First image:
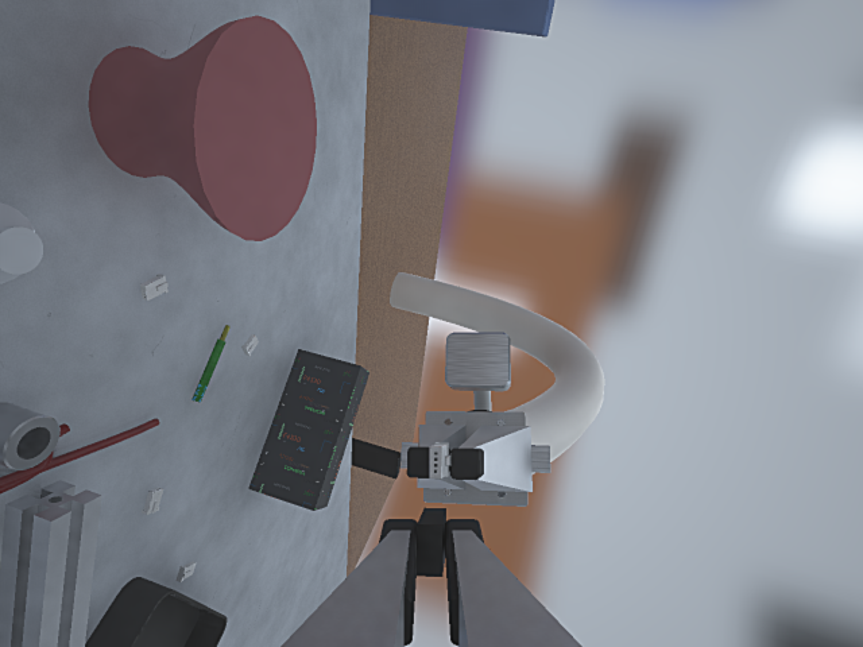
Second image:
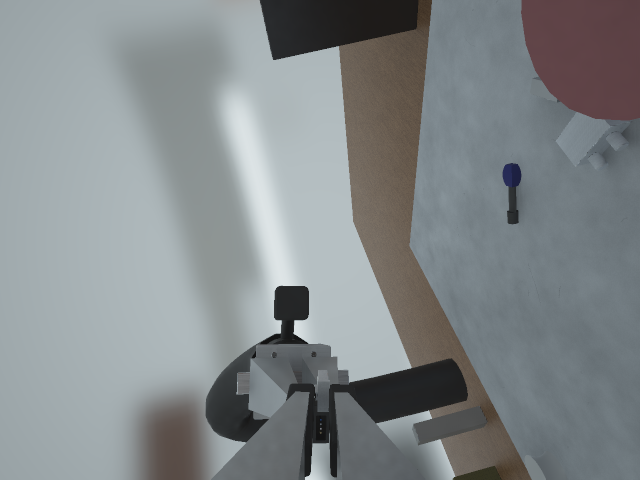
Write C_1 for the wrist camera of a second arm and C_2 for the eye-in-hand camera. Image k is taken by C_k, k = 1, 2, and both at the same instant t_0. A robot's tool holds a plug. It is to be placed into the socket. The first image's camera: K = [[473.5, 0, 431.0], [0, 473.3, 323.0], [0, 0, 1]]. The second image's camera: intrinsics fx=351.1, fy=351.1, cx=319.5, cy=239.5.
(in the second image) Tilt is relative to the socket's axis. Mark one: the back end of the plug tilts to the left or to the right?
left
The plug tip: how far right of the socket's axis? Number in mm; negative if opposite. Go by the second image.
5.9
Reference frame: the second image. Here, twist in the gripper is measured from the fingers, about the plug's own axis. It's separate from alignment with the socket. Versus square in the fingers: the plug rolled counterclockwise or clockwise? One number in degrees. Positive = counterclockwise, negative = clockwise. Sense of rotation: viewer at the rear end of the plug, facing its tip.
0
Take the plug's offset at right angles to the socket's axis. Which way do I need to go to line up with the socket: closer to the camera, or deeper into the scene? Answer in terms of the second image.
Deeper into the scene.
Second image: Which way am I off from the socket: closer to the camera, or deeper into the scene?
Closer to the camera.
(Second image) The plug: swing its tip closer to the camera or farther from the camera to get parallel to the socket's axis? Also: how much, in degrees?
0°
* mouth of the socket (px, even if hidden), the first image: x=435, y=530
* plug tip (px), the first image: x=435, y=462
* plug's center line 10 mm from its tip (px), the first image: x=439, y=460
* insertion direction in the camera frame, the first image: [-0.07, -0.19, -0.98]
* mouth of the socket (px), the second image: x=321, y=427
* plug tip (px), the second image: x=322, y=381
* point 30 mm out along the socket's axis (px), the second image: x=328, y=464
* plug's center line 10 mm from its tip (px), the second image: x=323, y=390
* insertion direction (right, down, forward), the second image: [-0.10, 0.06, 0.99]
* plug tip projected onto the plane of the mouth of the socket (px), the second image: x=322, y=380
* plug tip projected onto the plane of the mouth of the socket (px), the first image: x=435, y=463
